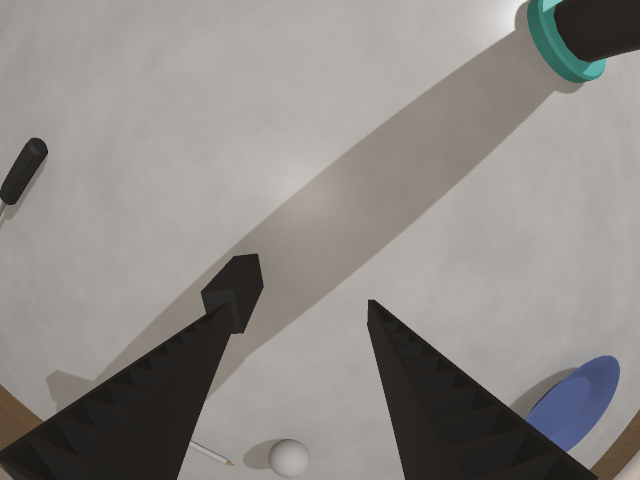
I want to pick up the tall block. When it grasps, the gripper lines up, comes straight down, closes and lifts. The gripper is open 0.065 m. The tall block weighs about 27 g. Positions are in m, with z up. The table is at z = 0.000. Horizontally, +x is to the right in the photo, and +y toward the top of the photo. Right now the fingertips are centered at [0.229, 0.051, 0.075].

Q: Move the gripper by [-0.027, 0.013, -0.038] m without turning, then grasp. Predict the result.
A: It's held firmly, and lifts cleanly.

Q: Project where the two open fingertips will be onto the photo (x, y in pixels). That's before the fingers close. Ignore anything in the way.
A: [204, 264] and [312, 263]

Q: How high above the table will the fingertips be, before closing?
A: 0.037 m
